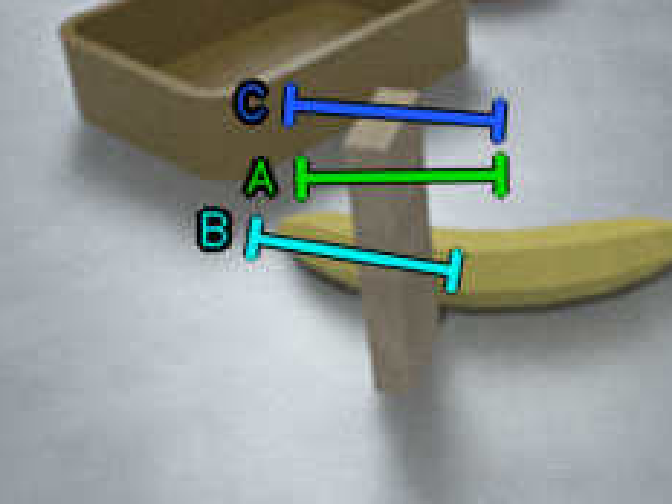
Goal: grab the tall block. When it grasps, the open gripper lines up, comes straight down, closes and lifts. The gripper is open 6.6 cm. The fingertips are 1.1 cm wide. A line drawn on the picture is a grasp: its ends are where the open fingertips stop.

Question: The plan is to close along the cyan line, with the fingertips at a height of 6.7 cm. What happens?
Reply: The fingers miss it, and close on air.
